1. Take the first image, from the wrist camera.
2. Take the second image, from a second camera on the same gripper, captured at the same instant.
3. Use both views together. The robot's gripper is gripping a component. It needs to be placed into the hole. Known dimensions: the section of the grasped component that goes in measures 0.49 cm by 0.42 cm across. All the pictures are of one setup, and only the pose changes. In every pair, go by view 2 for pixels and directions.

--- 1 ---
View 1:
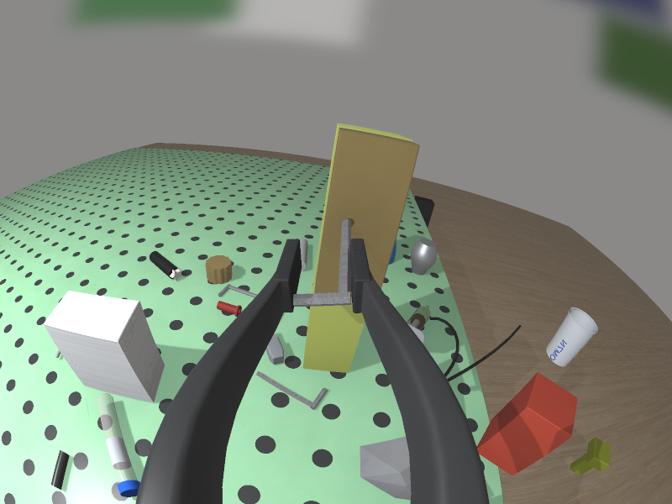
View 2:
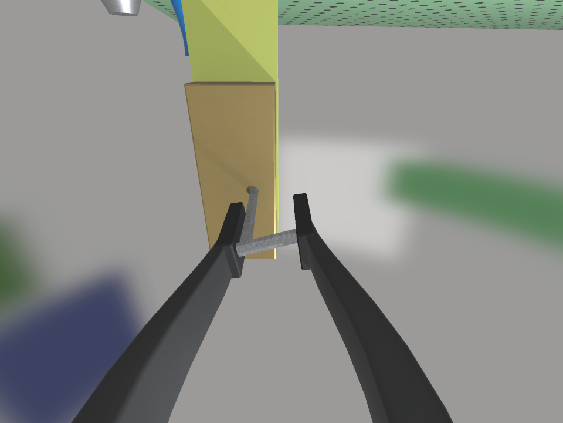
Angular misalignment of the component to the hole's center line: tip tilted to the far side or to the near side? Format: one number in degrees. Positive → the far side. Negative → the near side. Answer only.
5.4
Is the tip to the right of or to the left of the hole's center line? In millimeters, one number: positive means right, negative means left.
2
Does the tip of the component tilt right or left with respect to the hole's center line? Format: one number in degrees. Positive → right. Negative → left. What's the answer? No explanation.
-0.6
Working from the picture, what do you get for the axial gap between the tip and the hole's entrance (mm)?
1

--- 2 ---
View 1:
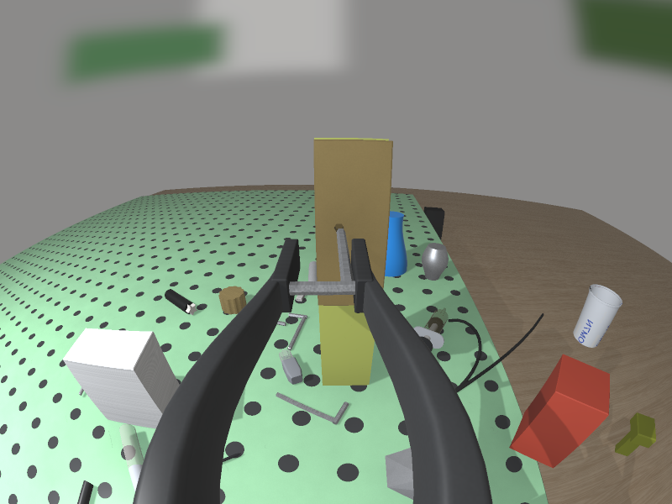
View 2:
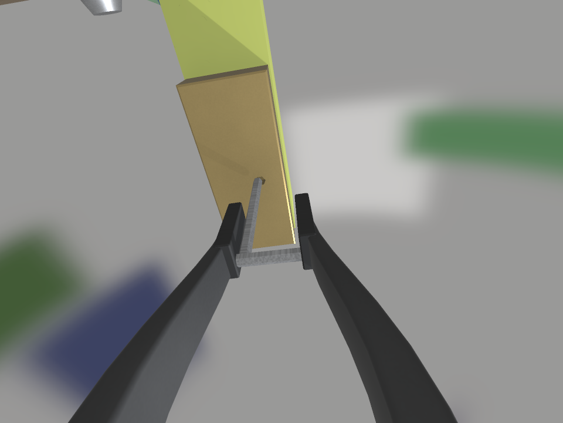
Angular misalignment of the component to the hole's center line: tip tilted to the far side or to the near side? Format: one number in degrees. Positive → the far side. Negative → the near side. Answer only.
-0.5
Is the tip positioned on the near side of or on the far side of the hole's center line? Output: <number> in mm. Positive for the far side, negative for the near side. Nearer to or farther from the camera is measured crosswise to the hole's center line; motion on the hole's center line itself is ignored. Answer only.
-1
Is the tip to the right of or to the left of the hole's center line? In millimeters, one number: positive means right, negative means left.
-1
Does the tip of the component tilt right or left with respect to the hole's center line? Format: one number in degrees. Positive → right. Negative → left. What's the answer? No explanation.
1.6
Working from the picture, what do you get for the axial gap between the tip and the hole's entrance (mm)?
3

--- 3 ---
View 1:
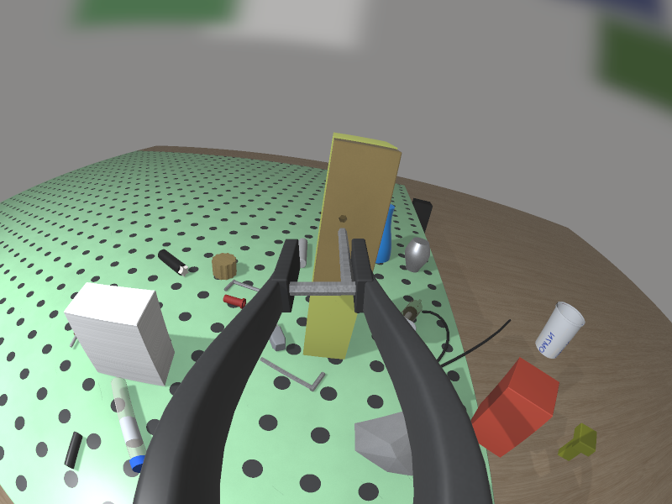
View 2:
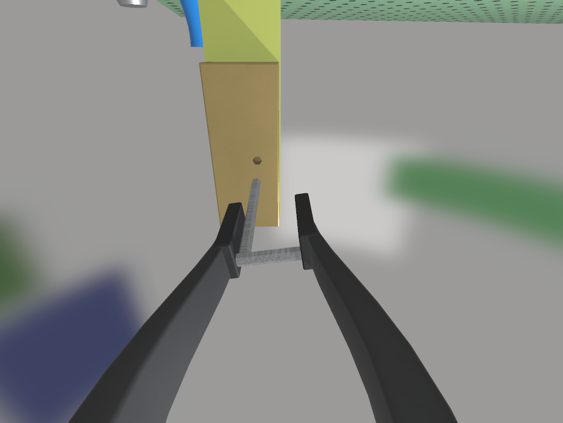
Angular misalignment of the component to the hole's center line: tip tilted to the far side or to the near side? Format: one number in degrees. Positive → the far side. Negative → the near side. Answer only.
-4.2
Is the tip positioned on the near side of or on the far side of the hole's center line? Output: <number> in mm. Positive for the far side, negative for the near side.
2
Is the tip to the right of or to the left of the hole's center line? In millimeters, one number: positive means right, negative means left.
2
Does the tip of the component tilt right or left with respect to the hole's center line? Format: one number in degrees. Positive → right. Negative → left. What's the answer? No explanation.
-1.0
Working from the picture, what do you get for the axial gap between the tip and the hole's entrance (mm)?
26

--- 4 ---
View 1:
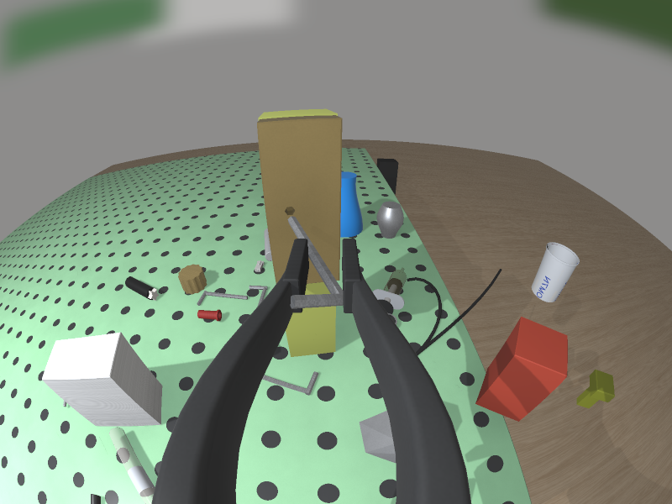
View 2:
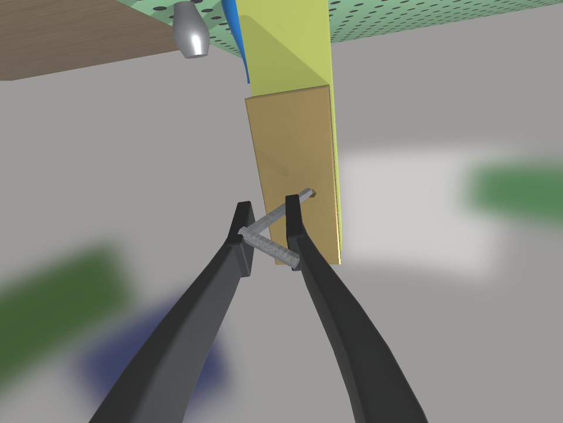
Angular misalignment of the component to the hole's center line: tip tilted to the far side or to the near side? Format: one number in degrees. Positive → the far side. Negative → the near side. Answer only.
1.5
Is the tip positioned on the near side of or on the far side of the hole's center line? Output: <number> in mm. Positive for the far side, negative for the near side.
-3
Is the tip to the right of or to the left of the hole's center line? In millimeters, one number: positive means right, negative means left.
-2
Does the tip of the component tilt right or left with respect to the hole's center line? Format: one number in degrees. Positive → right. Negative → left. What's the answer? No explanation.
17.0
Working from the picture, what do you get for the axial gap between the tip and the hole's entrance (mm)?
5

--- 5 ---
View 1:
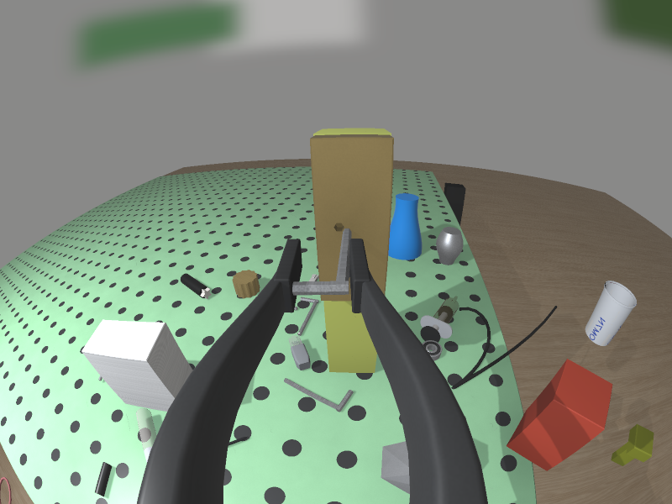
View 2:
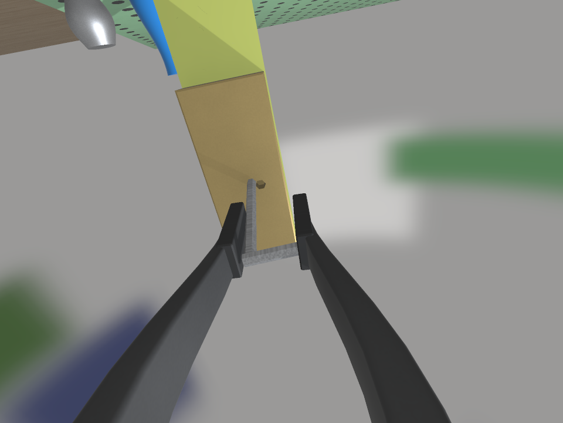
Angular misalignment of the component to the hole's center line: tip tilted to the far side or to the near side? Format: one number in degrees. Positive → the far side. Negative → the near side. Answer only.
-5.7
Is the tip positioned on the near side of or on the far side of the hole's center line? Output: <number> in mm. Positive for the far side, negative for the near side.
-1
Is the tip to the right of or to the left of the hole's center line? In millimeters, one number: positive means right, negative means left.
-5
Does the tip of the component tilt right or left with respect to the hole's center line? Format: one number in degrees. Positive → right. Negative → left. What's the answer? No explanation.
-1.1
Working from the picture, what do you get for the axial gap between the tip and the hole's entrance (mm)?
0
